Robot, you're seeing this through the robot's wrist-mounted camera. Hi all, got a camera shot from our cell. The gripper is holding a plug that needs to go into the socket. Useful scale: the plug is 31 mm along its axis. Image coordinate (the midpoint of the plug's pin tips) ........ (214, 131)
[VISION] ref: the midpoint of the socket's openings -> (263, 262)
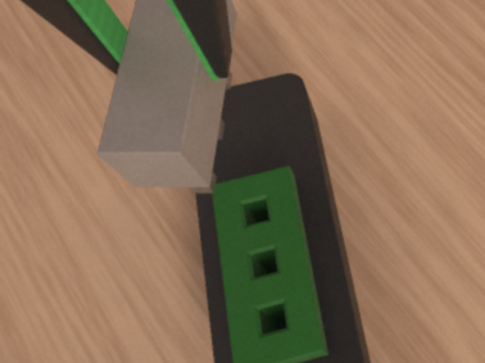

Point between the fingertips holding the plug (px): (178, 67)
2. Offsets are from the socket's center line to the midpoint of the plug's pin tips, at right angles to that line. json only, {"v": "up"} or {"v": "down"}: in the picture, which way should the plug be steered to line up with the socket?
{"v": "down"}
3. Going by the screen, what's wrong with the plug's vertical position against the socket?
It's high
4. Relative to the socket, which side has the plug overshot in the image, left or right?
Left
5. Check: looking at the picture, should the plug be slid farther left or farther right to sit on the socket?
Farther right
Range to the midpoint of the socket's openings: 13.9 cm
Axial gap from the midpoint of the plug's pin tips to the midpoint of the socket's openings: 16.3 mm
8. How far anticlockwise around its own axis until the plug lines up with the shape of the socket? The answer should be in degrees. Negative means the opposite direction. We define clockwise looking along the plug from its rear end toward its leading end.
15
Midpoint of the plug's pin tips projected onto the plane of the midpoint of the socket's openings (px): (236, 160)
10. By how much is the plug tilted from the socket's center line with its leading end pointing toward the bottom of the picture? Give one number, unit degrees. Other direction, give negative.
0
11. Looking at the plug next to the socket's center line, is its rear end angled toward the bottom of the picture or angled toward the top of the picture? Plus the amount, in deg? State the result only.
0°
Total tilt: 1°
